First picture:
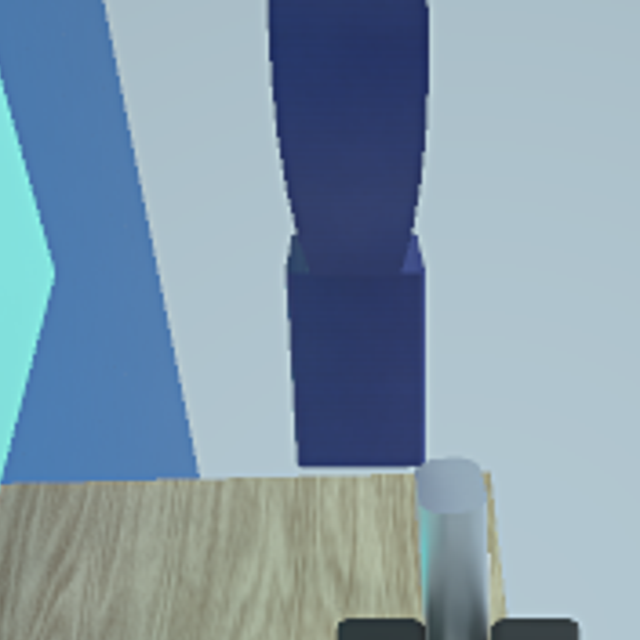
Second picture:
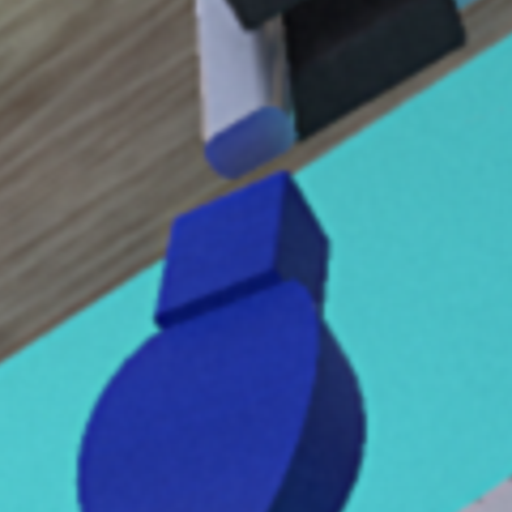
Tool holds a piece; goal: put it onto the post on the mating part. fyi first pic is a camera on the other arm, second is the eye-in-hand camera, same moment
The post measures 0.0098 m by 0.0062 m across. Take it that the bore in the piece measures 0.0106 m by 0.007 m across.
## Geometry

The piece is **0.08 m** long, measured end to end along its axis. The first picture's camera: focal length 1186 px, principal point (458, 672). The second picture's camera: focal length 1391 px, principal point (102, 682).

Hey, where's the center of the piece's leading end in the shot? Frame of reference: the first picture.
(360, 438)
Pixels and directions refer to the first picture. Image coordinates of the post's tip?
(450, 484)
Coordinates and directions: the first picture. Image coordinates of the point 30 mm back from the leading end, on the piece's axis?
(350, 81)
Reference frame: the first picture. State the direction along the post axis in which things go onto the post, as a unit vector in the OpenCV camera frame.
[0.03, 0.76, 0.64]
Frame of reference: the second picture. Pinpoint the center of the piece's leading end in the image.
(251, 231)
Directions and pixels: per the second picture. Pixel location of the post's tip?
(249, 143)
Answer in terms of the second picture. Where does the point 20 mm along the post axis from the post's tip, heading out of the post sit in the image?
(259, 258)
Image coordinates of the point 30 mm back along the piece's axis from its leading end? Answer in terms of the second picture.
(223, 419)
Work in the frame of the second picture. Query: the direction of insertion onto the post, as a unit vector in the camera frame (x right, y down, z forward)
[0.01, -0.80, 0.59]
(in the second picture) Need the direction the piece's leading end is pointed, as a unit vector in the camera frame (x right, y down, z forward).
[0.16, -0.81, 0.56]
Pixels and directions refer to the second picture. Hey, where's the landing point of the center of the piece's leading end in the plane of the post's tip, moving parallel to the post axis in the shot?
(250, 214)
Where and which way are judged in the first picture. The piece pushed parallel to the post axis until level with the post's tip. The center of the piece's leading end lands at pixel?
(362, 467)
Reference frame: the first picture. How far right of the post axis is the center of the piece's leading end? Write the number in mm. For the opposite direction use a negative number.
-8.1
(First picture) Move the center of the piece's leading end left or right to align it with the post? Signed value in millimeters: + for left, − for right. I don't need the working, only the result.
-8.1
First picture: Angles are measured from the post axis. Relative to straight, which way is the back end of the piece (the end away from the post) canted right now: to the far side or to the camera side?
Far side
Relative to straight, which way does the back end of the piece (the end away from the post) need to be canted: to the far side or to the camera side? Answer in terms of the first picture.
Camera side
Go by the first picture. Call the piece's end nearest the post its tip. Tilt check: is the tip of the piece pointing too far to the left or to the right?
left
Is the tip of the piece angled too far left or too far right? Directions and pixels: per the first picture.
Too far left
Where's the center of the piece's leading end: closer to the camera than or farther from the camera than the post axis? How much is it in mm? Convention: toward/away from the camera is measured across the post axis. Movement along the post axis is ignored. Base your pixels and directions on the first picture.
farther, 4.0 mm
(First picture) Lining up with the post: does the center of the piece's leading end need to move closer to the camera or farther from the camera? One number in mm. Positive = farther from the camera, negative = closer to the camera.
-4.0
